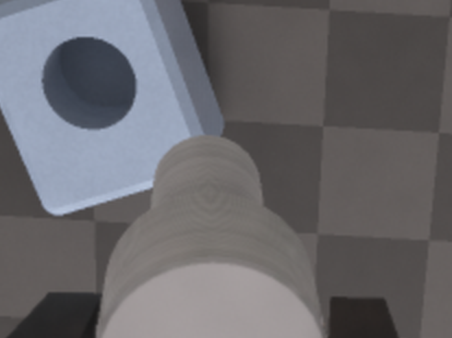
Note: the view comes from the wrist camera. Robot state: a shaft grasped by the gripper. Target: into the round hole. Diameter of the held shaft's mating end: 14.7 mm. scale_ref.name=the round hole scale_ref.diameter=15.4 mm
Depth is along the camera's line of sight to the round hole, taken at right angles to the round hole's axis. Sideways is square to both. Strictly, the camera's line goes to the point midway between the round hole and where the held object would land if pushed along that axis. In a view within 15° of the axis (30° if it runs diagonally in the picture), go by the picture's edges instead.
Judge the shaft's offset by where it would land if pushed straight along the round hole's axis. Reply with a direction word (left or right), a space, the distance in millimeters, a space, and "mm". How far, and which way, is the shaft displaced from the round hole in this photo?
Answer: right 22 mm

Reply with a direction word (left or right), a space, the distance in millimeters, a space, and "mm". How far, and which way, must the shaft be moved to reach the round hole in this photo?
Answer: left 22 mm

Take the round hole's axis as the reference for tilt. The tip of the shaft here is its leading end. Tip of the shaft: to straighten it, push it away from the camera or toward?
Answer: Toward

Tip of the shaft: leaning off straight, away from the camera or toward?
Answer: Away

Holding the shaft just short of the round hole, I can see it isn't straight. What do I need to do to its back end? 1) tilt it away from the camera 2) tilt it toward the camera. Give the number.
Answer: 1

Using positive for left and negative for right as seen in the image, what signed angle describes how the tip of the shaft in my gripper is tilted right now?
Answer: 6°
